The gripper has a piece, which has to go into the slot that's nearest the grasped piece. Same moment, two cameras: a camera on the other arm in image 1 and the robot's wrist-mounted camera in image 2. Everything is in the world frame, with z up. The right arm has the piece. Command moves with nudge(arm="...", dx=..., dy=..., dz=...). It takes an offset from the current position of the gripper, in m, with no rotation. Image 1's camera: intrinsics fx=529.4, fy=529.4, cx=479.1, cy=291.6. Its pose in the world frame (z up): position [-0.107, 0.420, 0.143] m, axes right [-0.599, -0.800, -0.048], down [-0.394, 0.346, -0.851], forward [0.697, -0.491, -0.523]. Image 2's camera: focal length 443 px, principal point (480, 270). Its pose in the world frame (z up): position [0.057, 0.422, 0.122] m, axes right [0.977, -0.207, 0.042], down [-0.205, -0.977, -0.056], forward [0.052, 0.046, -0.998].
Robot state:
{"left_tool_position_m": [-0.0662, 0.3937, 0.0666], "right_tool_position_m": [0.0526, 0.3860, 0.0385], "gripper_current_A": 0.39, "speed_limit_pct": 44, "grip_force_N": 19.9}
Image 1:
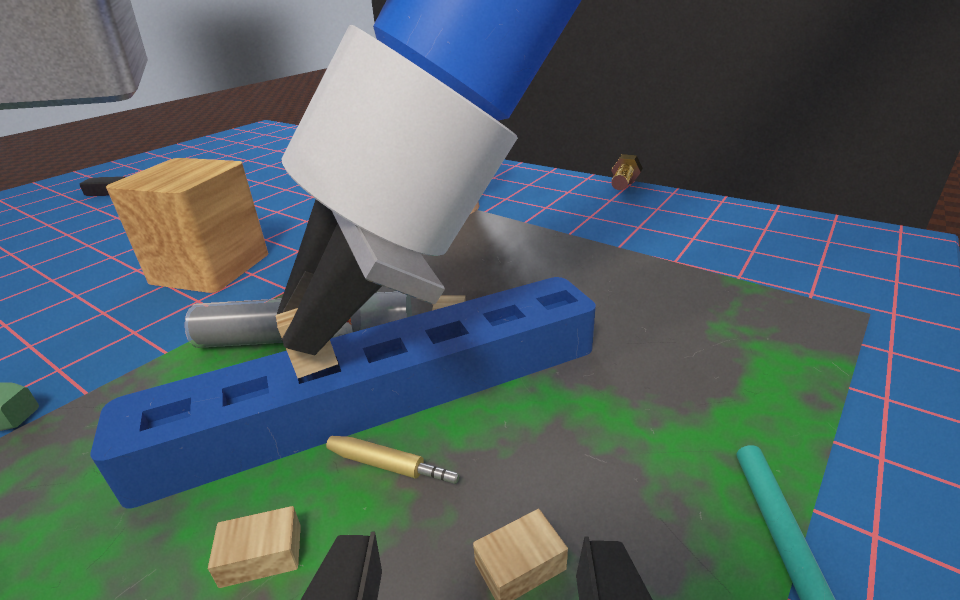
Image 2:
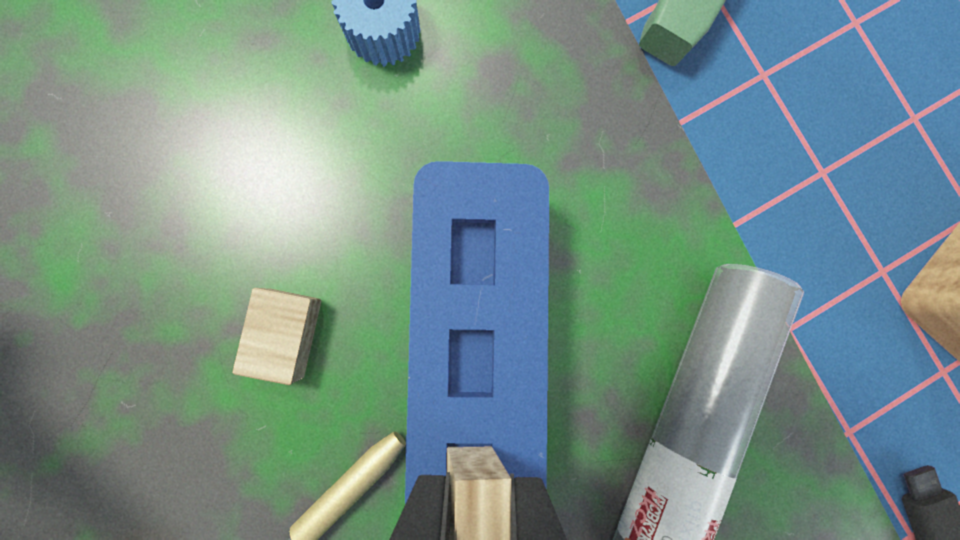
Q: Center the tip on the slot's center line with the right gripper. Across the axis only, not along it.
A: nudge(arm="right", dx=0.0000, dy=-0.0001, dz=0.0000)
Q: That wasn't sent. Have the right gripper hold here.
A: nudge(arm="right", dx=0.0000, dy=0.0000, dz=0.0000)
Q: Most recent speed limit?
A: 44%
